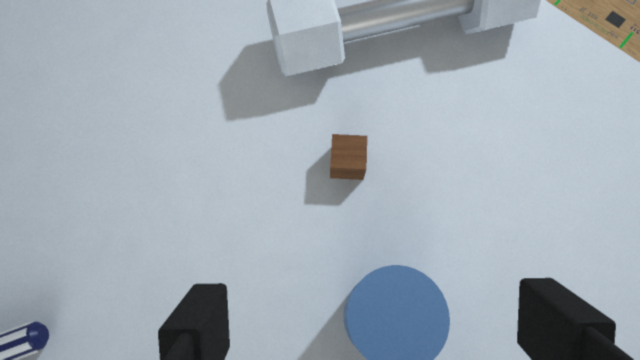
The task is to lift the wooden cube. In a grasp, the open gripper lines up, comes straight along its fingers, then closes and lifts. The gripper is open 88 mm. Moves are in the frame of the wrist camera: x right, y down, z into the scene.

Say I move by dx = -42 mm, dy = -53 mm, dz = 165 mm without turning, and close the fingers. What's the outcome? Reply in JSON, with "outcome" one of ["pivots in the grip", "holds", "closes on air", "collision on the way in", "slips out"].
{"outcome": "collision on the way in"}

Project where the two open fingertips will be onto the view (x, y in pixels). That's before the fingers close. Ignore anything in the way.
[216, 162] and [346, 160]

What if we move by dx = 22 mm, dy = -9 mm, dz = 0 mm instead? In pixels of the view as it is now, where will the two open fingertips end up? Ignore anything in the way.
[300, 288] and [589, 283]

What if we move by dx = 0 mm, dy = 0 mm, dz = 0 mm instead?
[228, 316] and [517, 311]

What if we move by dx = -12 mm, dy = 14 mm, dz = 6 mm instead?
[195, 353] and [471, 348]

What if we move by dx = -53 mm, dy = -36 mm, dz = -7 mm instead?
[42, 199] and [345, 193]

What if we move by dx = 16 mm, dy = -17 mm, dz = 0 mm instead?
[282, 260] and [571, 255]

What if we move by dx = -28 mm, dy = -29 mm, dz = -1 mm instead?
[134, 223] and [424, 218]
